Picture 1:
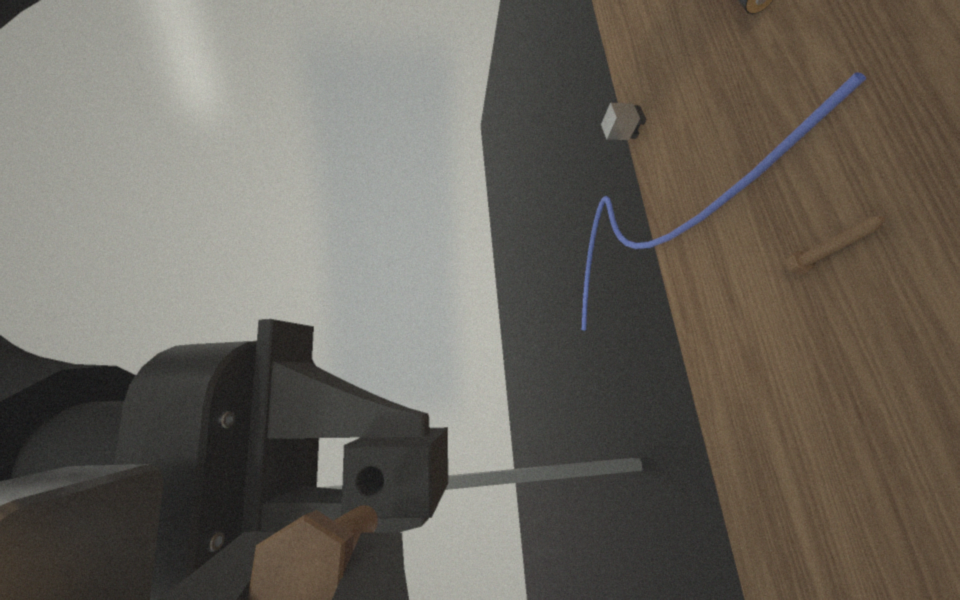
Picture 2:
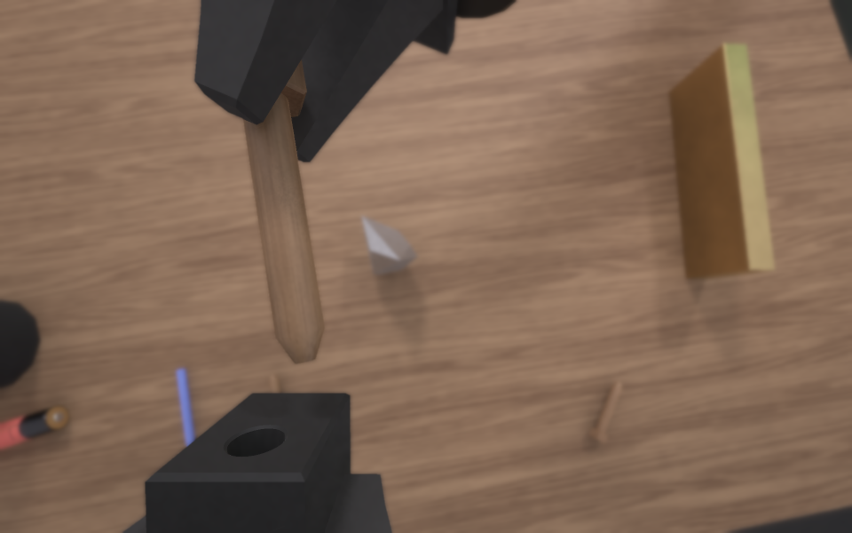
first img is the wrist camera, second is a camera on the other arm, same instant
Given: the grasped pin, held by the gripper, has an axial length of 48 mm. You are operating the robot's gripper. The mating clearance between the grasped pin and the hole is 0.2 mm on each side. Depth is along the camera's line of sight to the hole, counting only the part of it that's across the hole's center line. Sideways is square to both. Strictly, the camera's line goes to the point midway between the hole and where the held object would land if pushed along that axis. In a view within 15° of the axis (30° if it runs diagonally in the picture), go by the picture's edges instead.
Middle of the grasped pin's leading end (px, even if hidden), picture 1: (365, 519)
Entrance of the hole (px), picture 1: (370, 481)
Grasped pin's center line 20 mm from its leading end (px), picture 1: (346, 534)
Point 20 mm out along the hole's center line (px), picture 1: (341, 504)
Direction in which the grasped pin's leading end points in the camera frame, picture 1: [-0.08, 0.37, 0.93]
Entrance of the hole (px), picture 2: (257, 439)
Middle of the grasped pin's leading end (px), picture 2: (305, 361)
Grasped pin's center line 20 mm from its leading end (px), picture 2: (285, 233)
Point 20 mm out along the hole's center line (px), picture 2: (253, 302)
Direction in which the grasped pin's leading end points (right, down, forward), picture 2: [0.19, 0.98, -0.09]
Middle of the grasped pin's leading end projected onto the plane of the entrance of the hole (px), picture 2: (306, 430)
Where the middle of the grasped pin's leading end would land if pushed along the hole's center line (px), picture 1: (379, 505)
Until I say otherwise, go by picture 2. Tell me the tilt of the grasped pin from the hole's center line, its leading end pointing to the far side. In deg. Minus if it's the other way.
-11
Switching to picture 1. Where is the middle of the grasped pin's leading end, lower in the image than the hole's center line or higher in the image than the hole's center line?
Lower
